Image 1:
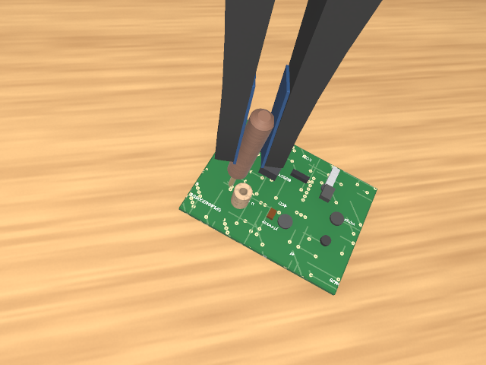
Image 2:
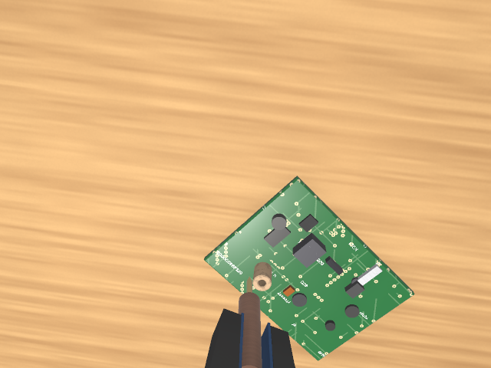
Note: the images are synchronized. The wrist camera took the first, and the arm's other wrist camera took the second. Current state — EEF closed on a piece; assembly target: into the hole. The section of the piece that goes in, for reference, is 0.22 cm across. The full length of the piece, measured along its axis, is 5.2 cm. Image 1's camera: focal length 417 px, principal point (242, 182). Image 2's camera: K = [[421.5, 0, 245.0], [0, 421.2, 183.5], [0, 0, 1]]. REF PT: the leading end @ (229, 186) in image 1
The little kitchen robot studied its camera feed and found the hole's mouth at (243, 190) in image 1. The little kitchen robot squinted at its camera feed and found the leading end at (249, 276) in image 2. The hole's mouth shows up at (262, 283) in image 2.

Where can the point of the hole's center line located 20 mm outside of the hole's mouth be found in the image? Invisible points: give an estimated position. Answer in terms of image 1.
(252, 168)
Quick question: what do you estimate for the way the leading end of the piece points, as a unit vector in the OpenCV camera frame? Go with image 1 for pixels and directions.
[-0.23, 0.41, 0.89]
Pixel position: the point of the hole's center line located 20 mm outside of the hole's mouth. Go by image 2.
(259, 315)
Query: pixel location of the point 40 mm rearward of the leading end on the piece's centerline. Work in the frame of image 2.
(249, 350)
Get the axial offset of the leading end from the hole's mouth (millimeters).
0.2 mm
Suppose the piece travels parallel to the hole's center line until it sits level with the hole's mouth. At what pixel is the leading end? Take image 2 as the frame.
(249, 276)
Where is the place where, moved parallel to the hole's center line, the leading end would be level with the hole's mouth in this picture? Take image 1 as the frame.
(229, 186)
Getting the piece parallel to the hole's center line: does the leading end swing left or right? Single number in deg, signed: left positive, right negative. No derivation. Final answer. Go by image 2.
-4
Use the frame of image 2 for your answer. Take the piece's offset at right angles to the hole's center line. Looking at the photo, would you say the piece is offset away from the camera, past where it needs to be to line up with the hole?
No
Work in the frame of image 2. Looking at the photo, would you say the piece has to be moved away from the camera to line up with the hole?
Yes
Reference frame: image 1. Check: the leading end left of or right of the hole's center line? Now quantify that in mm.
Left, 5.9 mm
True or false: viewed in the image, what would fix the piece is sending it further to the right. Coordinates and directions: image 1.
True
